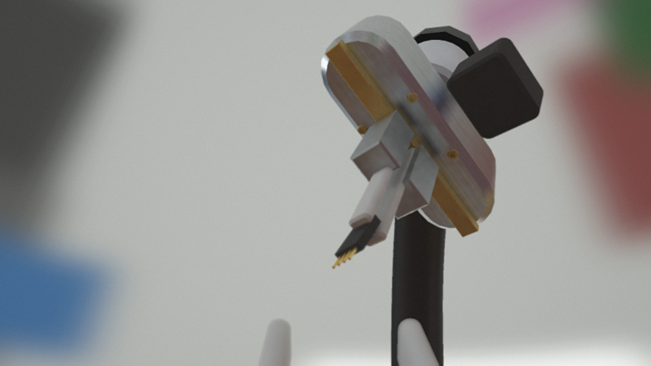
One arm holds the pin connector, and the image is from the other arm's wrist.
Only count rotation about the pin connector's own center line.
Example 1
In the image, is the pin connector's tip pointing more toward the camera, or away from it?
toward
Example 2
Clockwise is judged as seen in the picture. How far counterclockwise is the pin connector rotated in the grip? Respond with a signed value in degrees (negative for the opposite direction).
5
